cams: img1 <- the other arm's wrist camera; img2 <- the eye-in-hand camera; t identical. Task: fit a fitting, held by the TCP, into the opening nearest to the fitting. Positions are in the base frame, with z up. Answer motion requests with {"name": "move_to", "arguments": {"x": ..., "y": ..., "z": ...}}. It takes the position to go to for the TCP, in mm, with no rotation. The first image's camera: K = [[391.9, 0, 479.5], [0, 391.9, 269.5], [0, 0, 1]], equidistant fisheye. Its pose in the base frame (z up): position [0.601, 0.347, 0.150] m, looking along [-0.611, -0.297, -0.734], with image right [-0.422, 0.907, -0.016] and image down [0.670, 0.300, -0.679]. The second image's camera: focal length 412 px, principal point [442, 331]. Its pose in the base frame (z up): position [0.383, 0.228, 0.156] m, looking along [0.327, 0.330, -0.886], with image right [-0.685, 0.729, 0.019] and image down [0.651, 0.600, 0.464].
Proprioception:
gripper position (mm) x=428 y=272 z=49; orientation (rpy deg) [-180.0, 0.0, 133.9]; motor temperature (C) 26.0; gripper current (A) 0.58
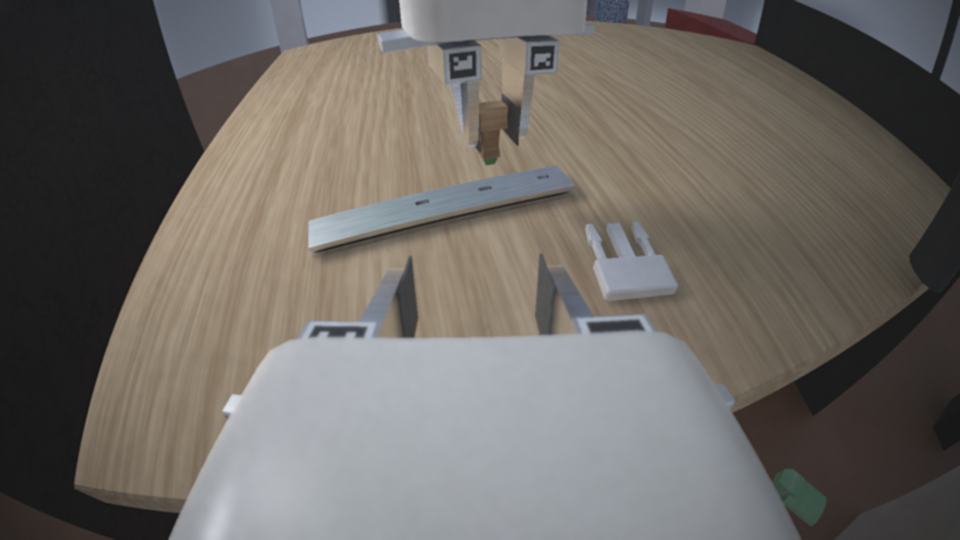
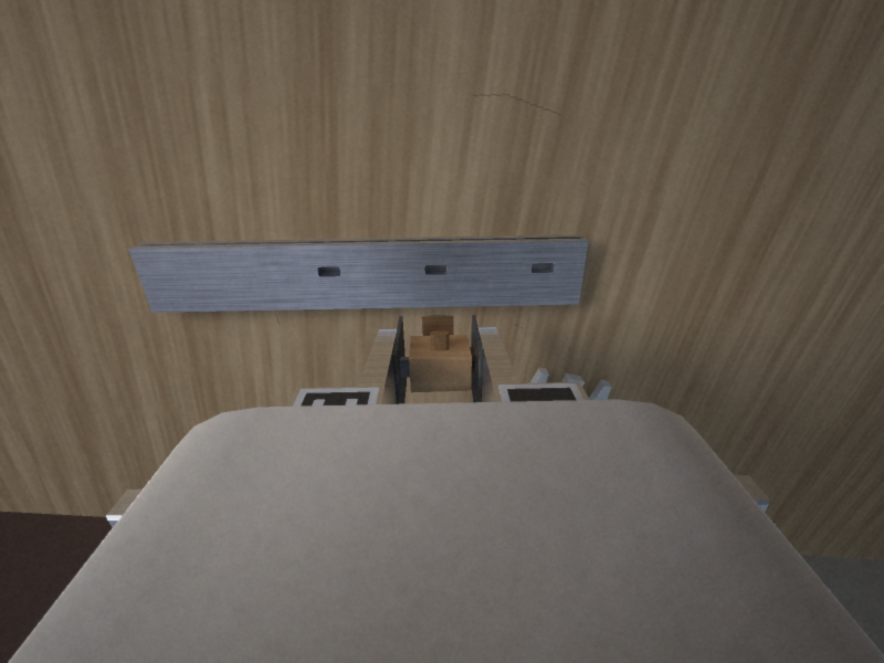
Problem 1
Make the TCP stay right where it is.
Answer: {"name": "move_to", "arguments": {"x": 428, "y": 272, "z": 49}}

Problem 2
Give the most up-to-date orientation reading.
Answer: [-180.0, 0.0, 133.9]

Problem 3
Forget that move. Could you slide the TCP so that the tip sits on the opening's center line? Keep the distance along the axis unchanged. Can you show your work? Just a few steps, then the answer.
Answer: Now at x=428 y=272 z=49
Move by x=-6 y=-6 z=0
x: 428 - 6 = 422
y: 272 - 6 = 266
z: 49 + 0 = 49
Final answer: {"name": "move_to", "arguments": {"x": 422, "y": 266, "z": 49}}
